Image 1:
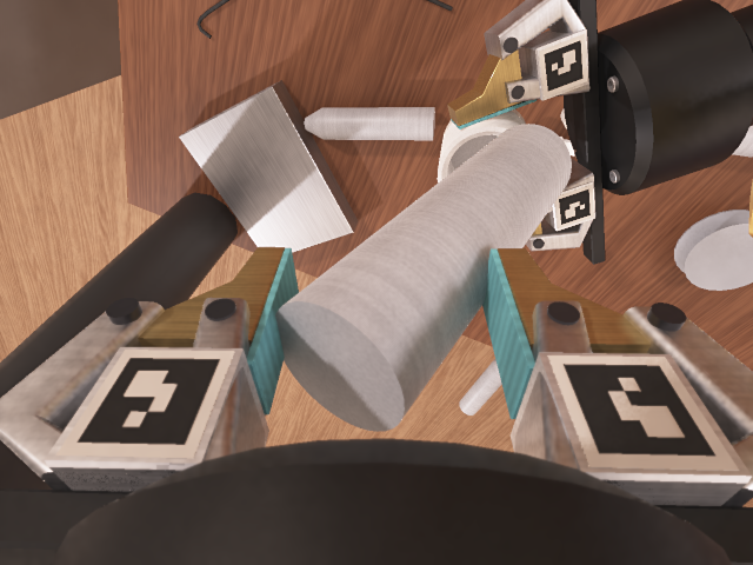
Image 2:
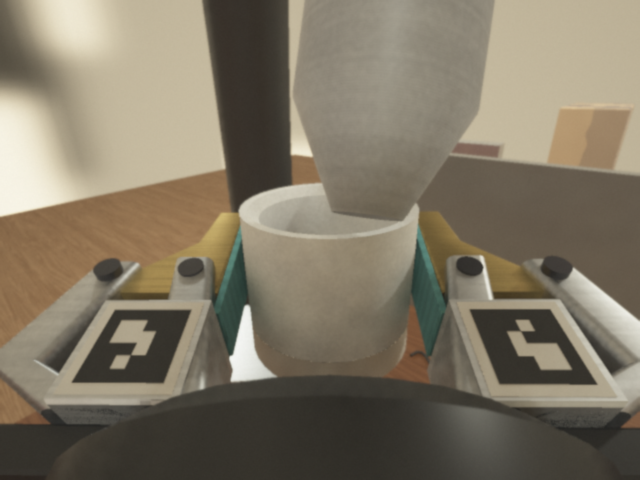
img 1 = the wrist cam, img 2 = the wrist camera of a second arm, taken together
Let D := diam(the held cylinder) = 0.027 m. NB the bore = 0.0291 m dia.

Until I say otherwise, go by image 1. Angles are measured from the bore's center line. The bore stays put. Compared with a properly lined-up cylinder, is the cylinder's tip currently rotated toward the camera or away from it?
The tip is rotated 9° away from the camera.
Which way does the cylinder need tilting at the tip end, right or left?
Left
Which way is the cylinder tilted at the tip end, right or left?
Right
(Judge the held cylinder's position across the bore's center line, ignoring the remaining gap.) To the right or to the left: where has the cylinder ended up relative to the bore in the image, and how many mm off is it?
To the right, 19.8 mm
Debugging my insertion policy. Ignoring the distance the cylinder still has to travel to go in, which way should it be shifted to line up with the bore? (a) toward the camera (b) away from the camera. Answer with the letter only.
b
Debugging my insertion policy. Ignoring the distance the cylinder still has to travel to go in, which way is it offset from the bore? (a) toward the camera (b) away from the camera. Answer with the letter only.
a
